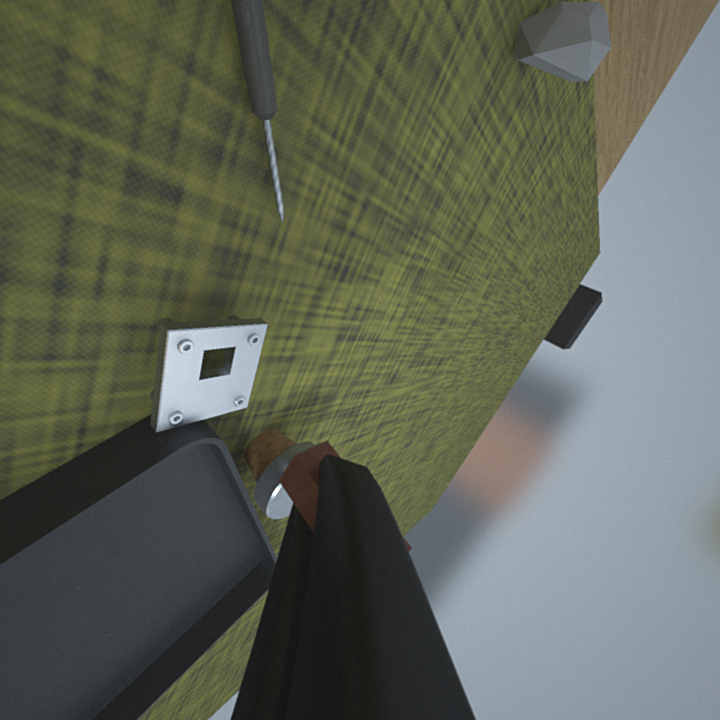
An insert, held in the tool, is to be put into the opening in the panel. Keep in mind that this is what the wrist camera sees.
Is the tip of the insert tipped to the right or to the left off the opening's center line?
Right
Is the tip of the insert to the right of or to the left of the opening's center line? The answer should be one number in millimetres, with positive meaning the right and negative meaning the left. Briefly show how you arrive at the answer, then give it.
Tip at (303, 460), opening at (217, 363)
Gap along the axis ≈ 50.5 mm
Pushed straight in, it lands at (209, 364)
Its miss has a component of 7.0 px to the left
Scale that way ≈ 3.01 px/mm
Offset = 7.0 / 3.01 = 2.3 mm
Answer: -2.3
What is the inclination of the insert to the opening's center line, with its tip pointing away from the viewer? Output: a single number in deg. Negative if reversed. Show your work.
If it were straight, the insert would be seen about 65° from end-on
It's seen about 74° from end-on
Its rear end leans 74 - 65 = 9° away from the viewer, so its tip points toward the viewer
Answer: -9
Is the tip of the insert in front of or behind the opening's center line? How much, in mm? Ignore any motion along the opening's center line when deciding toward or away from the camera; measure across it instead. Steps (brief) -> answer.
Tip at (303, 460), opening at (217, 363)
Gap along the axis ≈ 50.5 mm
Pushed straight in, it lands at (209, 364)
Its miss has a component of 4.3 px toward the viewer
Scale that way ≈ 2.13 px/mm
Offset = 4.3 / 2.13 = 2.0 mm
Answer: 2.0 mm in front
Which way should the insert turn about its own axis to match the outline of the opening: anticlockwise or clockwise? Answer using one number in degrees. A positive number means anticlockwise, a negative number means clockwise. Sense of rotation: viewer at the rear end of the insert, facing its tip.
0
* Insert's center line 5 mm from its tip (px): (313, 474)
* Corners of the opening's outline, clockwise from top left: (203, 350), (236, 346), (230, 374), (198, 380)
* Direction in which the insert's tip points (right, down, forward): [-0.63, -0.67, 0.40]
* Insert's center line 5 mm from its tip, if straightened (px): (315, 472)
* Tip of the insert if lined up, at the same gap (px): (311, 455)
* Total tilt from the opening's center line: 12°
